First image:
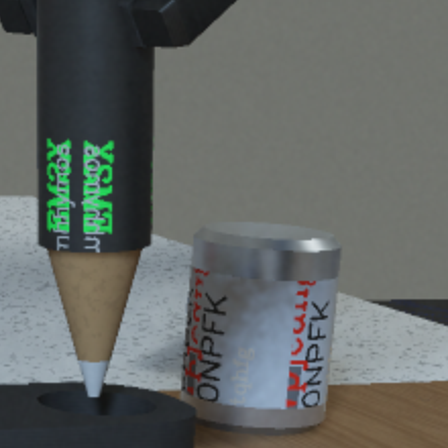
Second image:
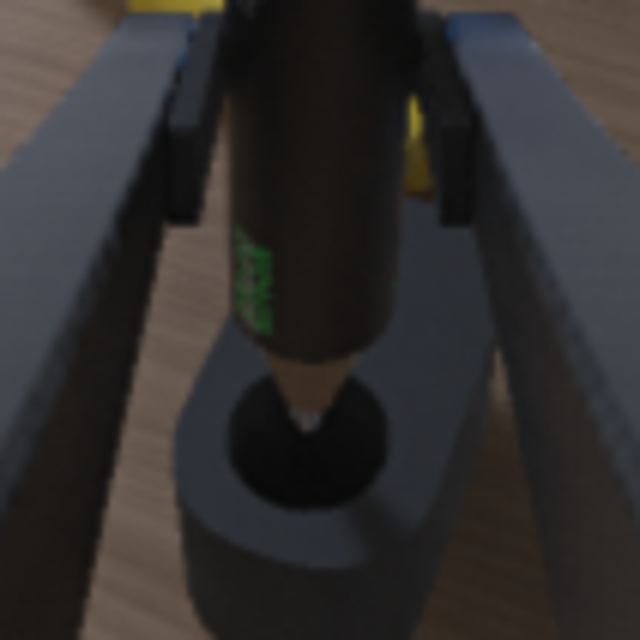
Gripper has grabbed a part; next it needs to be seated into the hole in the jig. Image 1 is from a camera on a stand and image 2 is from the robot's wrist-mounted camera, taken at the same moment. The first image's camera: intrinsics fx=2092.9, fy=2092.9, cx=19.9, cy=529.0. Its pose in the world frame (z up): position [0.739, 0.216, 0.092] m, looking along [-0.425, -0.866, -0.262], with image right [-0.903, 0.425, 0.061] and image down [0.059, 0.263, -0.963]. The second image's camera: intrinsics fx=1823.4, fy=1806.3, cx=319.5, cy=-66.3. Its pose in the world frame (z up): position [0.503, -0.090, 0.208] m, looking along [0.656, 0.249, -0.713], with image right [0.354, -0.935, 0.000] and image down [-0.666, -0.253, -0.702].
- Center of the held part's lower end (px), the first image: (93,396)
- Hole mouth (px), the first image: (96,402)
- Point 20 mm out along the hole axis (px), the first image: (106,269)
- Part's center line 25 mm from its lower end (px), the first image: (94,228)
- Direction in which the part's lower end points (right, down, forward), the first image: [0.01, 0.95, 0.30]
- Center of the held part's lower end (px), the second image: (307,424)
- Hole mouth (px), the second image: (308,436)
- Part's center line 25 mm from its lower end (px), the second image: (312,280)
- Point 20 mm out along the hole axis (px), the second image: (307,336)
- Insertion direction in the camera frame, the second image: [0.00, 0.70, 0.71]
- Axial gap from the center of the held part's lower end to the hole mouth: 1.1 mm
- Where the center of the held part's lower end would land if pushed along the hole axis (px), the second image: (307,429)
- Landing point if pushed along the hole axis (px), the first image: (93,403)

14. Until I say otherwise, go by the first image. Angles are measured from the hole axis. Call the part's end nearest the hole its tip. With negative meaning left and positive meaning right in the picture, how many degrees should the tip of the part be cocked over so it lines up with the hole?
-4°

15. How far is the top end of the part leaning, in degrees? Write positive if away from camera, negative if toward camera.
-2°

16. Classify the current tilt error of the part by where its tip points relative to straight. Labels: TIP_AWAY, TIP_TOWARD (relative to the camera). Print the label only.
TIP_AWAY

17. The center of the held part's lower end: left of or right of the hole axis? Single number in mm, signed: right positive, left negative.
-0.5
